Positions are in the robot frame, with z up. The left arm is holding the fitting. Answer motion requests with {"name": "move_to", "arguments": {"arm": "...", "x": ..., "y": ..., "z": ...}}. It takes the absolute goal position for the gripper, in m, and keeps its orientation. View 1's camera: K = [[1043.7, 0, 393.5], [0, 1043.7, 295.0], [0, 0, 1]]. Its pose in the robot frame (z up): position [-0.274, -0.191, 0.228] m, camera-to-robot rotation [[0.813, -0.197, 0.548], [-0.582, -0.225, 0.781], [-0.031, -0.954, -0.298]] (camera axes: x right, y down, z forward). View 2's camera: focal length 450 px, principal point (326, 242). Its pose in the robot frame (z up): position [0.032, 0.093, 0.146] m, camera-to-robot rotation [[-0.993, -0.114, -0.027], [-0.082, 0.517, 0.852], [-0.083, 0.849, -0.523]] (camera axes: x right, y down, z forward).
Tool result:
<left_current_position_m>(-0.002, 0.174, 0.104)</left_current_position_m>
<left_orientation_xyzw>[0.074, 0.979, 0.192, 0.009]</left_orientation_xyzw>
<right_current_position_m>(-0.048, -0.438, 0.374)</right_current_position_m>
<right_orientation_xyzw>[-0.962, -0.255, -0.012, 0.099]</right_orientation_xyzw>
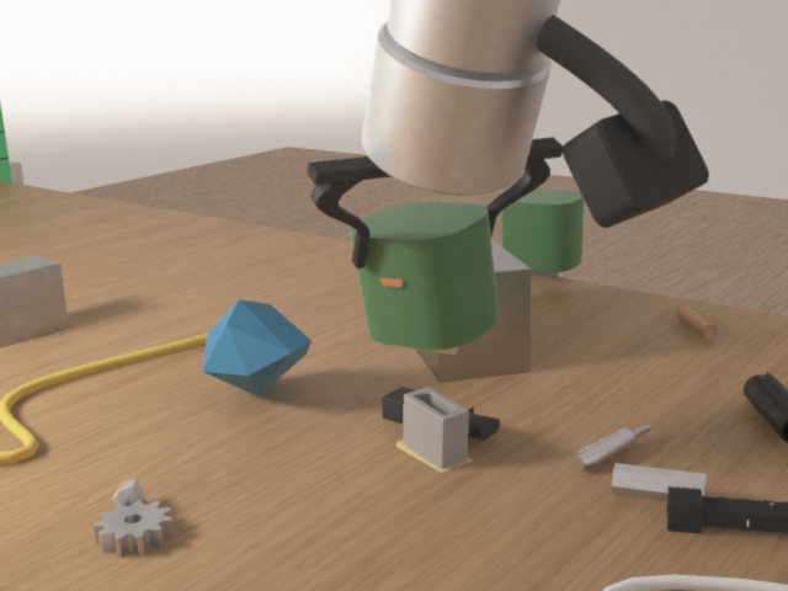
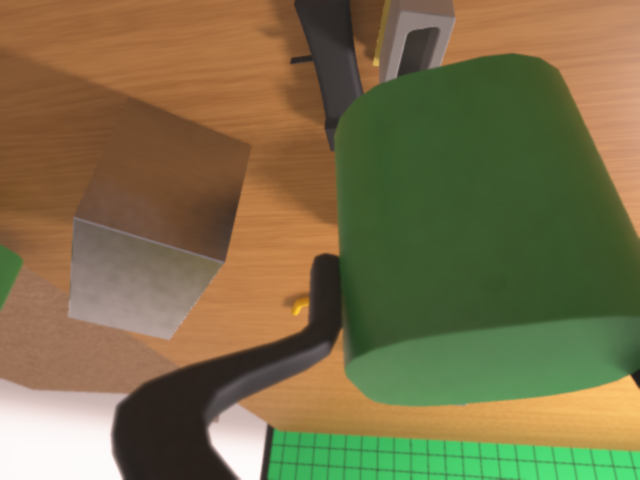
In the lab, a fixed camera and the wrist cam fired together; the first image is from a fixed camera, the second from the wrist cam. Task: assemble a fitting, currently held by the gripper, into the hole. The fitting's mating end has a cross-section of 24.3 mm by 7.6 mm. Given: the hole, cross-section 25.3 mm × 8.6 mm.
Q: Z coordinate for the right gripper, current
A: 0.374 m
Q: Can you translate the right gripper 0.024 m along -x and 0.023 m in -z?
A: {"name": "move_to", "arguments": {"arm": "right", "x": -0.072, "y": -0.438, "z": 0.351}}
